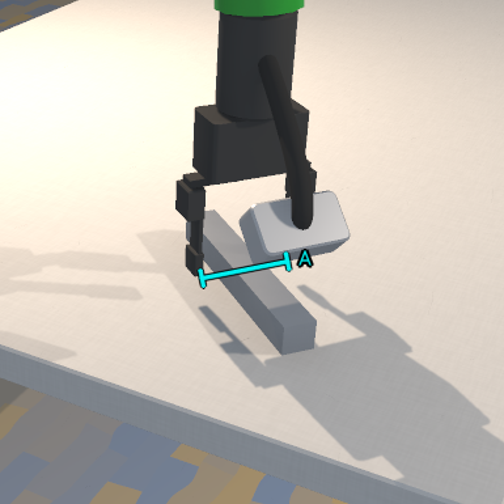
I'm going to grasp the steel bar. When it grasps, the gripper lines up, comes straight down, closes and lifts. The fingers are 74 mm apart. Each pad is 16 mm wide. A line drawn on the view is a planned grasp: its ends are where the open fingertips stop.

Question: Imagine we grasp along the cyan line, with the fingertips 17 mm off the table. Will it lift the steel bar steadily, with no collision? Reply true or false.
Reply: true
